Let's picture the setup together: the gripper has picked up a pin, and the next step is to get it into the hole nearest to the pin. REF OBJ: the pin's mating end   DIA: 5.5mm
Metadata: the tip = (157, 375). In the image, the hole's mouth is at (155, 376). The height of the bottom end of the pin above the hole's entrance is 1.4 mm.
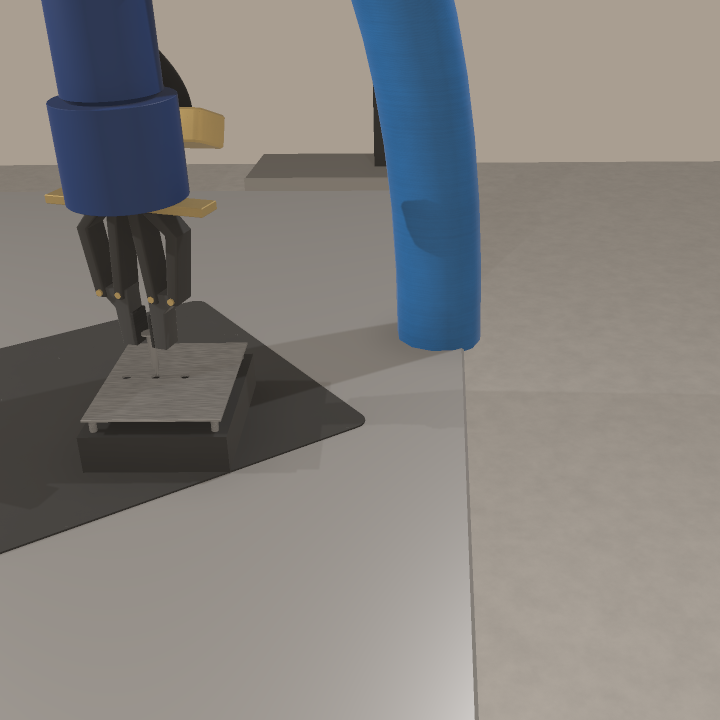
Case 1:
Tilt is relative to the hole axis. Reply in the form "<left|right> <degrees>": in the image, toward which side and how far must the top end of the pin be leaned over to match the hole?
right 2
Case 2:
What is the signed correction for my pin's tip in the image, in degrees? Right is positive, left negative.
-2°
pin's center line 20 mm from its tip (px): (152, 349)
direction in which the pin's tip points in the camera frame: [0.06, 0.91, 0.42]
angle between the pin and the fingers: 3°
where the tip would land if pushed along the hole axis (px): (157, 376)
